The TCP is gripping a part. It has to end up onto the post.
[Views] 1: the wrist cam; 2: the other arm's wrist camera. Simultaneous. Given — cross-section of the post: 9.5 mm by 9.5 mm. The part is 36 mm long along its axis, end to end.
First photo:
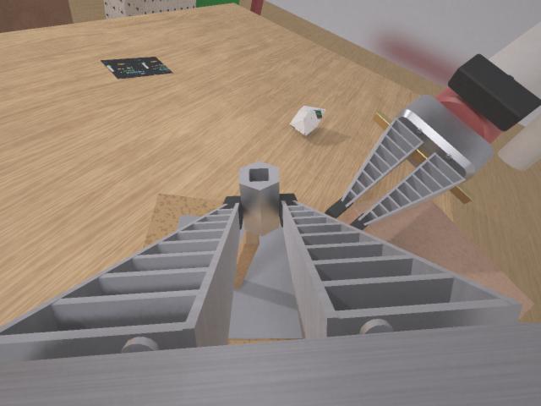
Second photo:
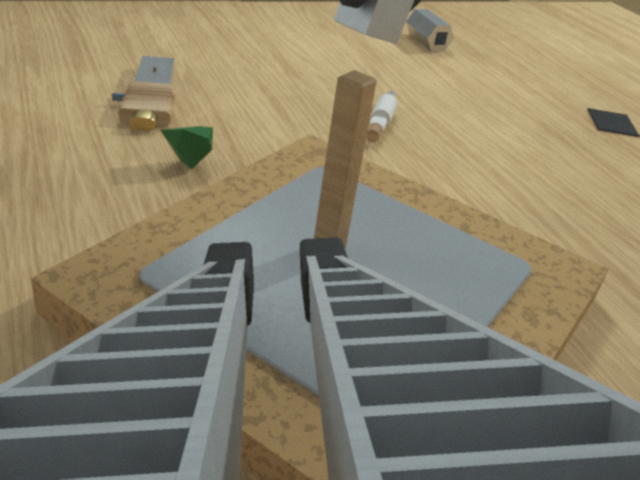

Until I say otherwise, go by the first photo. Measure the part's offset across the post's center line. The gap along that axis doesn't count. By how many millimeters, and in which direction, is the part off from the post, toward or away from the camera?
1.9 mm away from the camera
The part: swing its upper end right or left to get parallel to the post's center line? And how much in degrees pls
Right, 16 degrees
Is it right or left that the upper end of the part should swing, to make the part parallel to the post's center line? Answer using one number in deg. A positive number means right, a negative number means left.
16
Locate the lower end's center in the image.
(261, 221)
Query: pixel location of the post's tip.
(252, 237)
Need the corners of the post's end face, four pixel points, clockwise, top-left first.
(245, 231), (258, 232), (258, 243), (245, 242)
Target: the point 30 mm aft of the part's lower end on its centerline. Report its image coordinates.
(259, 183)
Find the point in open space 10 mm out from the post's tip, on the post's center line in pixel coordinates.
(255, 228)
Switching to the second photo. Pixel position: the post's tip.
(357, 76)
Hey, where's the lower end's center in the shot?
(365, 30)
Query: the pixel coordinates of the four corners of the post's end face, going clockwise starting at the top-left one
(340, 75), (354, 69), (375, 77), (361, 84)
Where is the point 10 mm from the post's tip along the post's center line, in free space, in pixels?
(362, 46)
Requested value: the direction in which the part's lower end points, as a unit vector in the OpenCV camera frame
[-0.33, 0.85, 0.40]
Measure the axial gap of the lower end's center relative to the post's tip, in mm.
15.6 mm
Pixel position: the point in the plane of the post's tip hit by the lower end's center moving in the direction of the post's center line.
(357, 80)
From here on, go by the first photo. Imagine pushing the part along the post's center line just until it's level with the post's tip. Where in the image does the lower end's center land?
(255, 235)
